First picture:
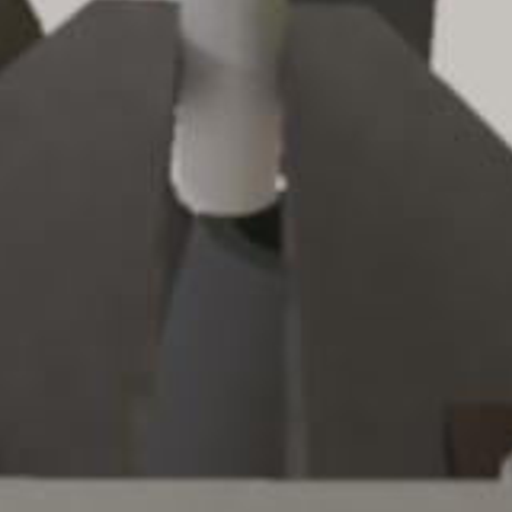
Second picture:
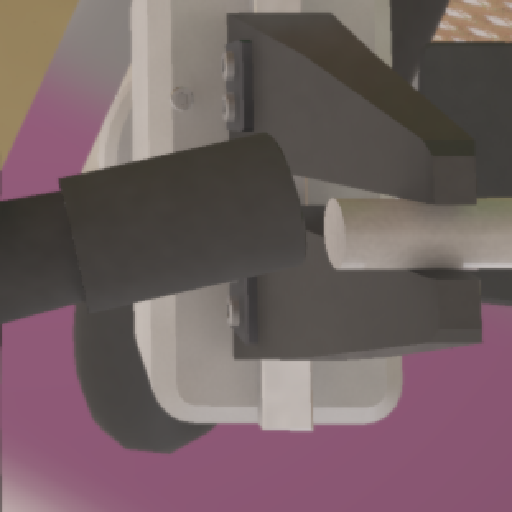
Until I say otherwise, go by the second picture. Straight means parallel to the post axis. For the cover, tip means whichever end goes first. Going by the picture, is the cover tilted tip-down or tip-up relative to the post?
tip-up

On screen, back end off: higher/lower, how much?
Lower, 12.3°

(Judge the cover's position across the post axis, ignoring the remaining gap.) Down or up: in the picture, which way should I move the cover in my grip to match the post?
down

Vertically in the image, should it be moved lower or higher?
Lower

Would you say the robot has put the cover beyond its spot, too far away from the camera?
No
